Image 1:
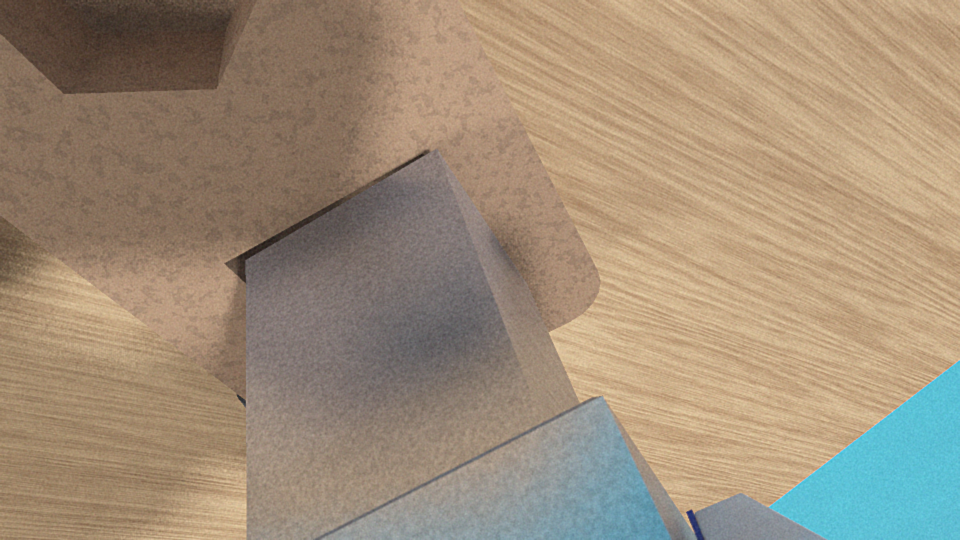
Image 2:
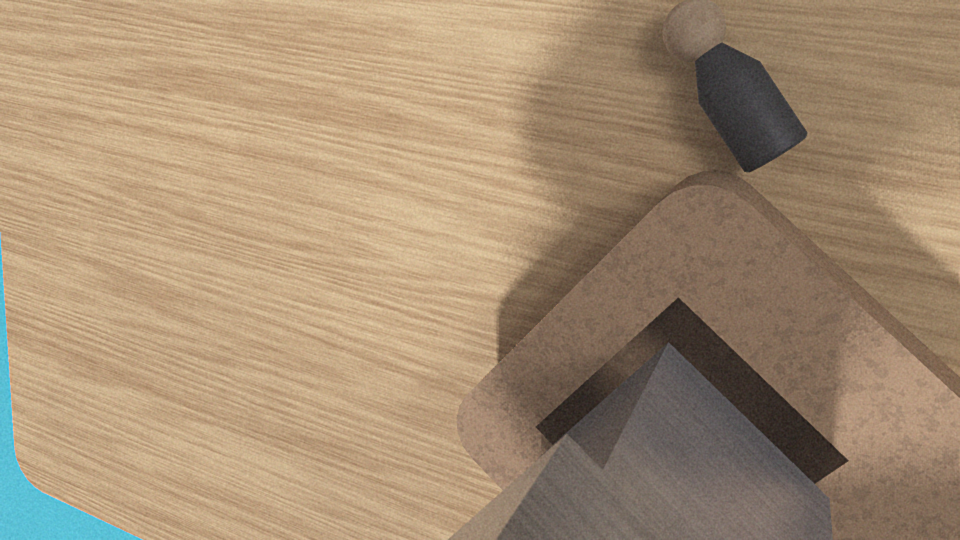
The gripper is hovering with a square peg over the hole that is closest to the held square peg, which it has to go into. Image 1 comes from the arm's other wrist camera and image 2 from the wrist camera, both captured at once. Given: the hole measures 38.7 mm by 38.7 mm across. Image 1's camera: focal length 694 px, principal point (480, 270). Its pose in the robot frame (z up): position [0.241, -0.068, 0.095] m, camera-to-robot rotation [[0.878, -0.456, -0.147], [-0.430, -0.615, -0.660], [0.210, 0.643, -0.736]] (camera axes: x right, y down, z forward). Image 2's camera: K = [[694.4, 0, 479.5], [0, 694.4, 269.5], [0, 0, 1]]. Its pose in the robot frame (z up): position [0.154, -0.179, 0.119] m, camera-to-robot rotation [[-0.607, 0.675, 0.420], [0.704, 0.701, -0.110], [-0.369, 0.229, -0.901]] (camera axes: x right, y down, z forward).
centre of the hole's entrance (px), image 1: (382, 280)
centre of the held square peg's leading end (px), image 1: (397, 272)
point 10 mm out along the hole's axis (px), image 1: (388, 319)
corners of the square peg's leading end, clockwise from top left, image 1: (245, 260), (436, 148), (526, 283), (366, 370)
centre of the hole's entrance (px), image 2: (679, 442)
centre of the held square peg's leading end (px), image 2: (671, 476)
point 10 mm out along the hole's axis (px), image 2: (672, 469)
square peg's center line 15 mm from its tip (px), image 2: (656, 522)
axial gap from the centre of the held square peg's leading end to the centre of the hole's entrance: 3.5 mm
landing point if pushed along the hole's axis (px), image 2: (673, 467)
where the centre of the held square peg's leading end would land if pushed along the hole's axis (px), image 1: (395, 260)
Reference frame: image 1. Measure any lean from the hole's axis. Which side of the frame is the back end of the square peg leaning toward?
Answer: Right
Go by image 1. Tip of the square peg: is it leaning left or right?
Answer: Left.
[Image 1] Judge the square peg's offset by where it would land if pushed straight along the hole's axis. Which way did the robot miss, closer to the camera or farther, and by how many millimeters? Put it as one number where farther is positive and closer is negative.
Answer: -4.4 mm
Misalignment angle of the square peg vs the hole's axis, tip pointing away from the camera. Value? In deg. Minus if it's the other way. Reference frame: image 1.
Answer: -0.9
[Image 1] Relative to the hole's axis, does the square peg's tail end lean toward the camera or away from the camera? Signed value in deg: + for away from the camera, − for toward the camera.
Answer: 0.9
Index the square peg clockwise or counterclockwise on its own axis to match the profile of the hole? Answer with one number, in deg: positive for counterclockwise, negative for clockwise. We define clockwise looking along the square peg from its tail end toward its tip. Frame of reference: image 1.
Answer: -0.6
